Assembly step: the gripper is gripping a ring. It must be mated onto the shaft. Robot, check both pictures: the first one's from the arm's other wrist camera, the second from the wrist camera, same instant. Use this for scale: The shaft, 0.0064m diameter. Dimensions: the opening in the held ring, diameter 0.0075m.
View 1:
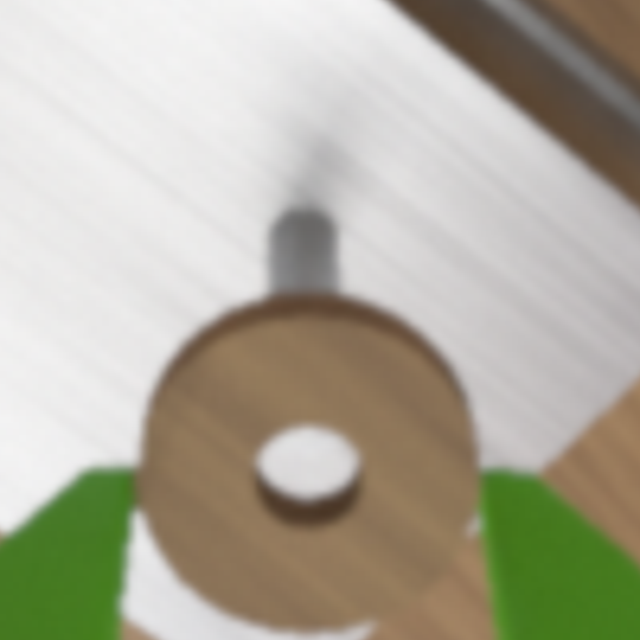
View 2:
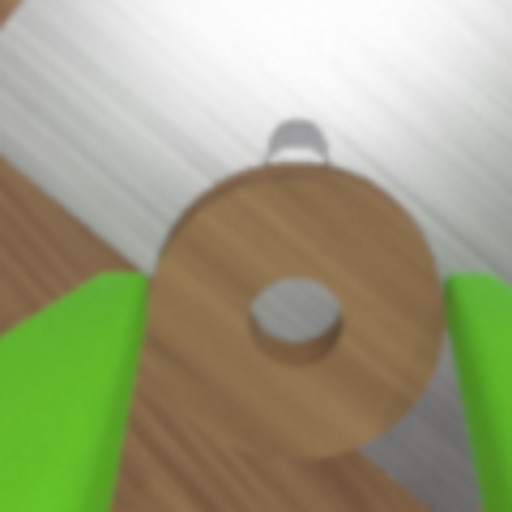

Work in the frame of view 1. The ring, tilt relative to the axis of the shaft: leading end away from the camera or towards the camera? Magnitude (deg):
away, 8.6°
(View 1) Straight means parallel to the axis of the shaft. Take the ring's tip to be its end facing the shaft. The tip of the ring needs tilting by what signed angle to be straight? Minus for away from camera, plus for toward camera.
+8.6°
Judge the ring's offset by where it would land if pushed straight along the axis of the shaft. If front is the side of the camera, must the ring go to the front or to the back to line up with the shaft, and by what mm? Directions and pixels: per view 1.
To the back, 8 mm.
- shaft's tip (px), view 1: (305, 423)
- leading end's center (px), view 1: (308, 447)
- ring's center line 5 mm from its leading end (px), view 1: (308, 475)
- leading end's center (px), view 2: (295, 298)
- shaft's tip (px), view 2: (296, 183)
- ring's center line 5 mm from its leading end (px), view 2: (295, 319)
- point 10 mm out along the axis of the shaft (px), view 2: (295, 198)
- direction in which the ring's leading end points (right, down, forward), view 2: [0.00, -0.35, 0.94]
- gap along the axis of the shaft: 16 mm
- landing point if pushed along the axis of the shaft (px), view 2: (296, 266)
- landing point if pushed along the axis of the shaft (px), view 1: (306, 338)
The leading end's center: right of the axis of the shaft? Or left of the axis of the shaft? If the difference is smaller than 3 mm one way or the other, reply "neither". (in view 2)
neither
